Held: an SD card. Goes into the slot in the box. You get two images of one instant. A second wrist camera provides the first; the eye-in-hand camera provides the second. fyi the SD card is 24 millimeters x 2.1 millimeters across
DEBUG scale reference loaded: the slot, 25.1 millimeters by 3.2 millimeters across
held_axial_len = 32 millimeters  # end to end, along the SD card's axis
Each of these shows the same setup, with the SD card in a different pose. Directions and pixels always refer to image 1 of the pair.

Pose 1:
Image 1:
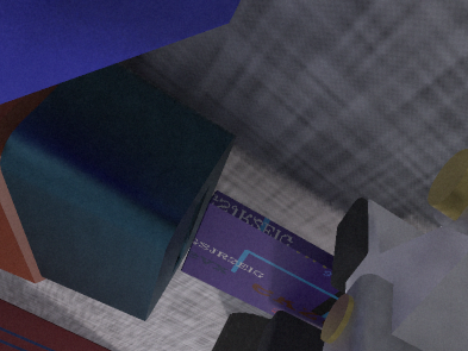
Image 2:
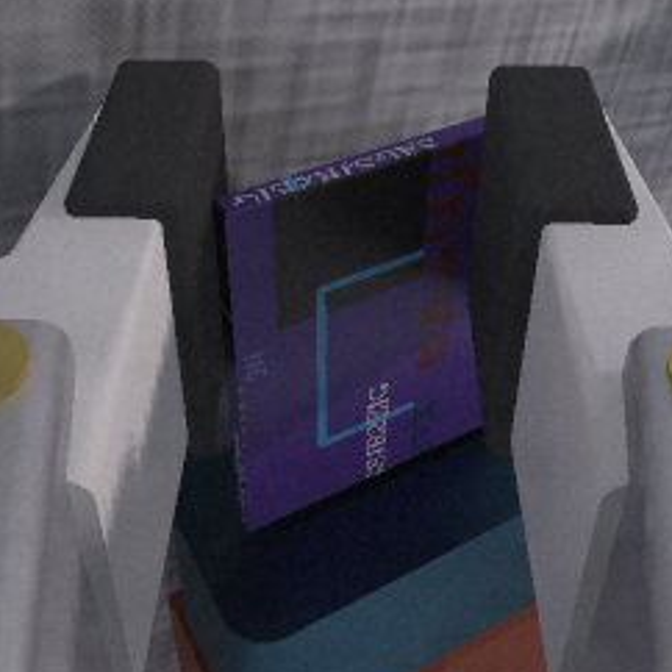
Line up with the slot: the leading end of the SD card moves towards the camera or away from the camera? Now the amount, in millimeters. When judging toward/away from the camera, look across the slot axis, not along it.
2.5 mm away
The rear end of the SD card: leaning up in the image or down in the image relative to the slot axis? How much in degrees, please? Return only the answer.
0°
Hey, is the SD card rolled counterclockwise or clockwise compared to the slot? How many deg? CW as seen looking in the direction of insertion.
0°
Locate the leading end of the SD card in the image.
(195, 236)

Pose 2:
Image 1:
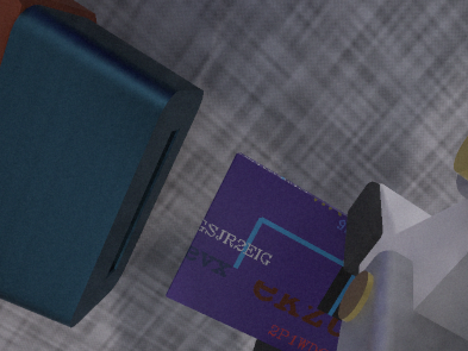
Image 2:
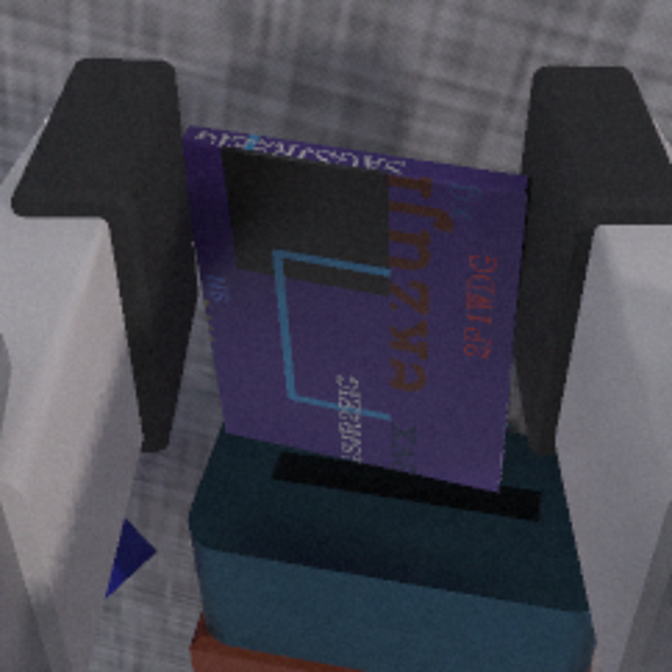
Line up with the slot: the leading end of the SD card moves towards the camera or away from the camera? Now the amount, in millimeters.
5.2 mm away
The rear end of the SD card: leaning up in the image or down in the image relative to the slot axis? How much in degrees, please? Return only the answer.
0°
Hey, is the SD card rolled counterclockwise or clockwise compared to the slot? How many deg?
5° clockwise
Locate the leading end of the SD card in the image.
(200, 226)

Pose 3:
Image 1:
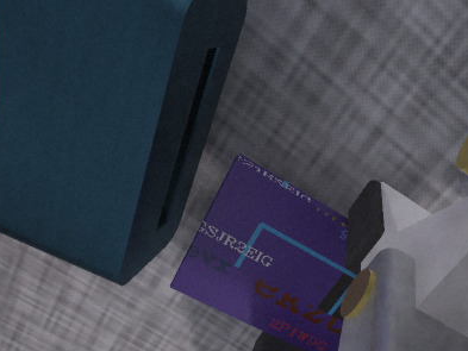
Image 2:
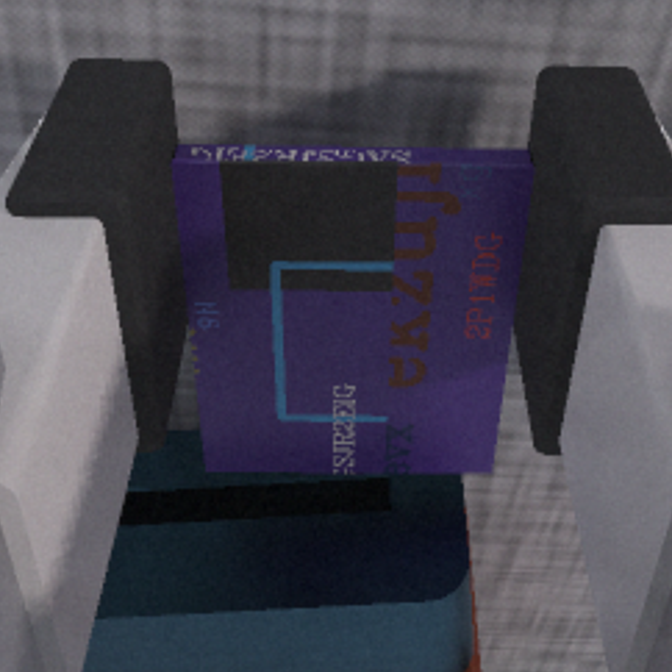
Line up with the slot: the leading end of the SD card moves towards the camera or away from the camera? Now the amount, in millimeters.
4.4 mm towards
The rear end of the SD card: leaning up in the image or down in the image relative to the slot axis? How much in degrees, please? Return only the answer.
3° down
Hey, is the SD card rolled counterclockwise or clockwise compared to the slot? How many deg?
0°
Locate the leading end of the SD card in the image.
(201, 225)

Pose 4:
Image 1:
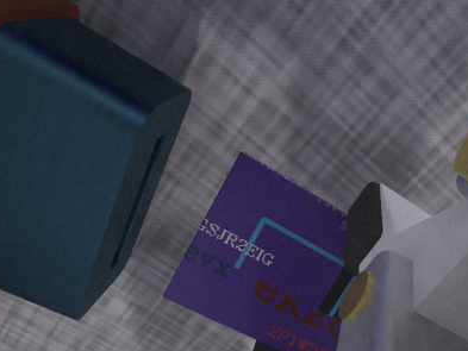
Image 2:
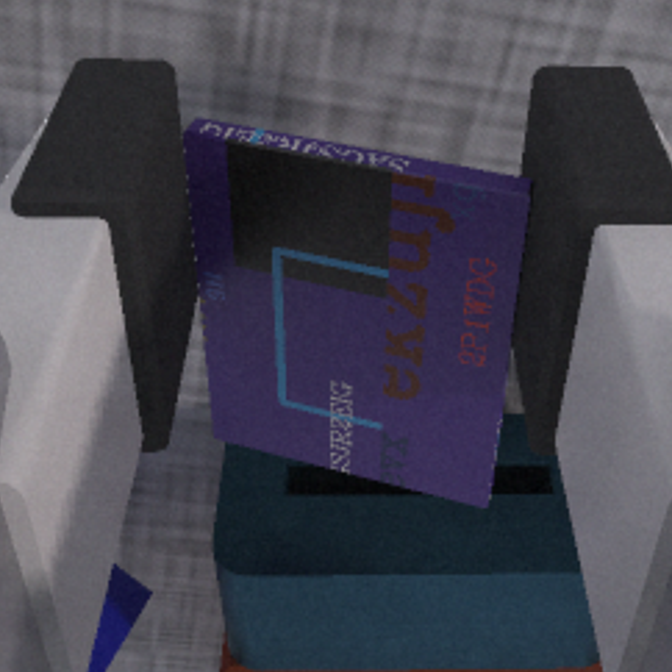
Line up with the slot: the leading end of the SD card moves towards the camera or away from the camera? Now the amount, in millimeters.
8.6 mm away
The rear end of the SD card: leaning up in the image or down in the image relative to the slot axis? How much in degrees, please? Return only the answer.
1° down
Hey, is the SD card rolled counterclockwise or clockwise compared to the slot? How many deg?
17° clockwise
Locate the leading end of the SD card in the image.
(201, 225)

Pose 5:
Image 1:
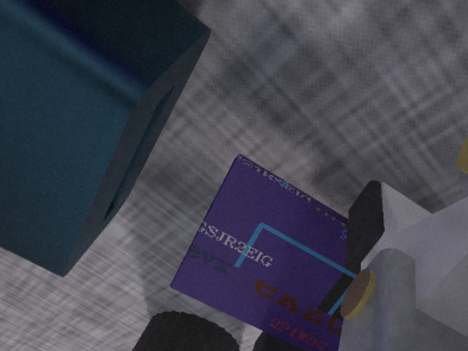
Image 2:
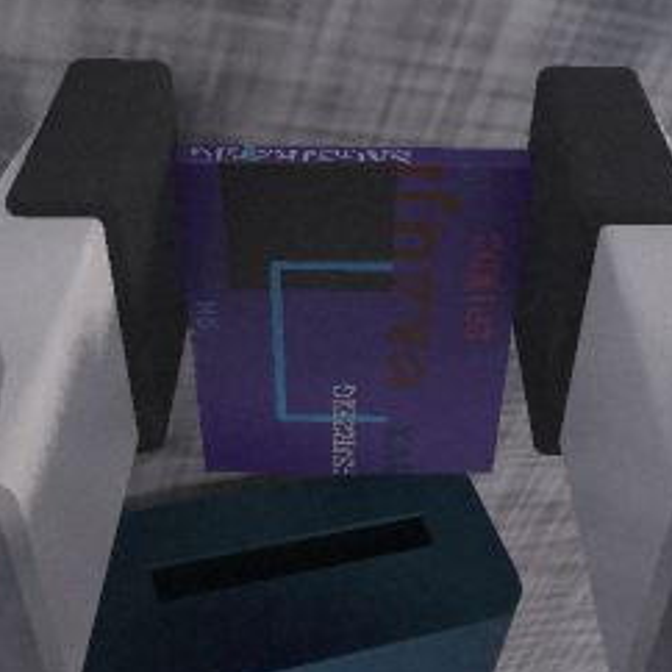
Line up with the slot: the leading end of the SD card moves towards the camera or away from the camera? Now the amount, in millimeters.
2.8 mm towards
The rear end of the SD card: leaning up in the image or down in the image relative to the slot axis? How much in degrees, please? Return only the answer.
4° up
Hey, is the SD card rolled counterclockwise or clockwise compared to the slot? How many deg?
18° clockwise
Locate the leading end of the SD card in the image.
(201, 225)
